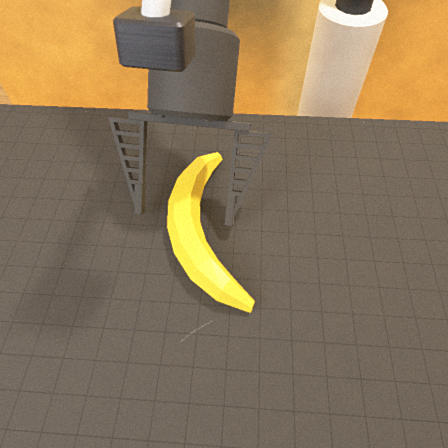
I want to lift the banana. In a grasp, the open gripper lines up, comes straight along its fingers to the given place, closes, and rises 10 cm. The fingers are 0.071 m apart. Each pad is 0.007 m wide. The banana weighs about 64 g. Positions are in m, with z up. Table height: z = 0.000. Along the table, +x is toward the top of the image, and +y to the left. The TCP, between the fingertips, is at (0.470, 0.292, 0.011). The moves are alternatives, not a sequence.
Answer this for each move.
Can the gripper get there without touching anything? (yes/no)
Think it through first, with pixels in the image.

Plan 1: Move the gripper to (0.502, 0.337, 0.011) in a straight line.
Path of the gripper's tip: (183, 218) to (135, 189)
Height above the table: 0.011 m to 0.011 m
After 0.028 m, a finger hits the banana at (199, 208).
Answer: no

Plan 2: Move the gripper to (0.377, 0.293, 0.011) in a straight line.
Path of the gripper's tip: (183, 218) to (175, 326)
Height above the table: 0.011 m to 0.011 m
After 0.041 m, a finger hits the banana at (224, 269).
Answer: no

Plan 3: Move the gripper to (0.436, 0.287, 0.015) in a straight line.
Path of the gripper's tip: (183, 218) to (187, 251)
Height above the table: 0.011 m to 0.015 m
Nothing is in the way.
Answer: yes

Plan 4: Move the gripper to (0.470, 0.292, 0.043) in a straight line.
Path of the gripper's tip: (183, 218) to (179, 195)
Height above the table: 0.011 m to 0.043 m
Nothing is in the way.
Answer: yes

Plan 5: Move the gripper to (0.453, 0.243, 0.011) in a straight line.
Path of the gripper's tip: (183, 218) to (241, 235)
Height above the table: 0.011 m to 0.011 m
After 0.022 m, a finger hits the banana at (168, 214).
Answer: no
